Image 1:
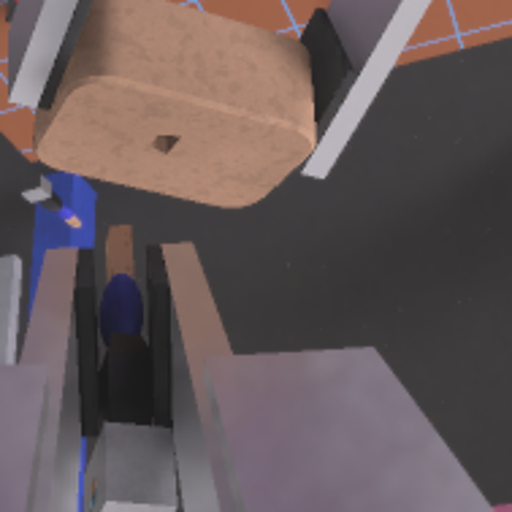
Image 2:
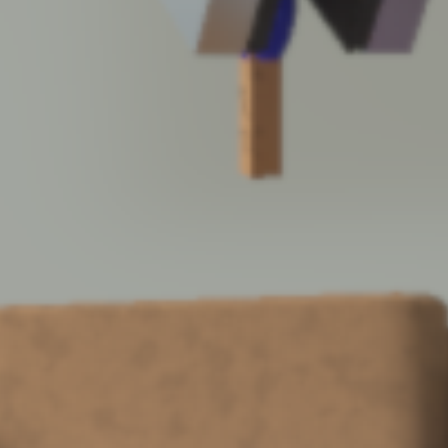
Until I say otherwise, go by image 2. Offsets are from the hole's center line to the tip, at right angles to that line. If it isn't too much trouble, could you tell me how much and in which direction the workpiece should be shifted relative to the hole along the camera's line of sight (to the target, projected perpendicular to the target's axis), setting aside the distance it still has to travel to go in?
6.6 mm toward the camera

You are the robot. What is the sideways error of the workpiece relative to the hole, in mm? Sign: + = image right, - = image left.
+3.8 mm

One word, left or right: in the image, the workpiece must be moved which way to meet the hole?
left

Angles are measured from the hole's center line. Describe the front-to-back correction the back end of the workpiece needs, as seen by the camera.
Leaning away from the camera

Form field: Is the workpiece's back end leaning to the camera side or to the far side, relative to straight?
The back end leans 19° to the camera side.
